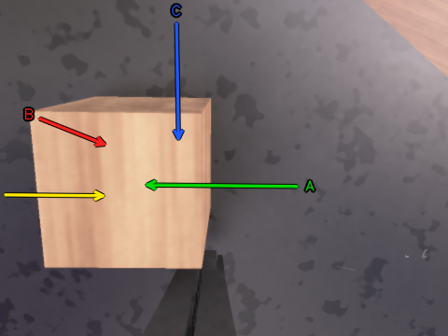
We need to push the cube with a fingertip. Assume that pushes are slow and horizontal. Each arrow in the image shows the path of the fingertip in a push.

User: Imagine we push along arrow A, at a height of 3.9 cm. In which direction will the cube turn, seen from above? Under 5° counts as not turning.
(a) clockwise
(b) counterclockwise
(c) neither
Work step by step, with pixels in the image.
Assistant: The push goes from [296, 186] to [147, 184].
In the image, it goes mostly left.
The center of mass is at [140, 169]. Projected to the push's height, it's at [127, 184].
The push's line passes through the center of mass.
Pushing left, through the center of mass, slides it with almost no turn.
Answer: c
